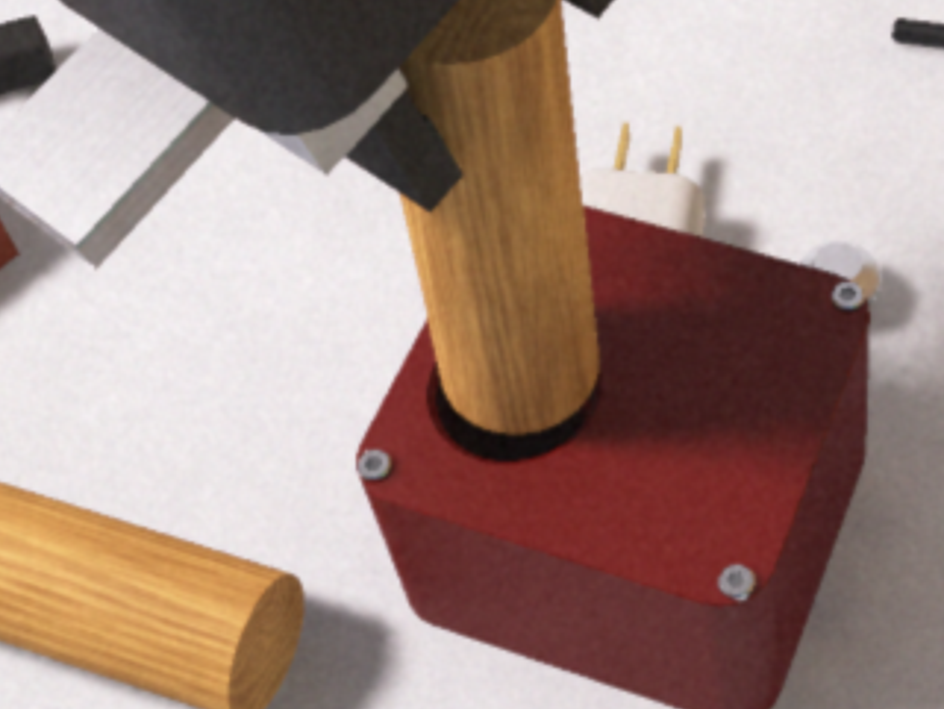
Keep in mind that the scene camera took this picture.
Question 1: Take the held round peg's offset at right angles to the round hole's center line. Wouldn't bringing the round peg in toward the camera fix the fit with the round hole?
Yes
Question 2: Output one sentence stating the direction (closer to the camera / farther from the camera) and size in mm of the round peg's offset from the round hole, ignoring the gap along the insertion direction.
The round peg is 2.5 mm farther from the camera.
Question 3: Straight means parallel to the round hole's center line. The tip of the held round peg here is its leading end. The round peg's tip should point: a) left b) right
b
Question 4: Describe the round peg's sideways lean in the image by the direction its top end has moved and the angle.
Right, 2°
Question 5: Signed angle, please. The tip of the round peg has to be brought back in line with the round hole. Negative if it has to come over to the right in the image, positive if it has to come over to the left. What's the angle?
-2°
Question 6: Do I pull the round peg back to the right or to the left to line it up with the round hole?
left
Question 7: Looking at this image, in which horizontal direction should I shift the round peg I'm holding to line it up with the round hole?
To the left.
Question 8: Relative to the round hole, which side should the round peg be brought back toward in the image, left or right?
Left
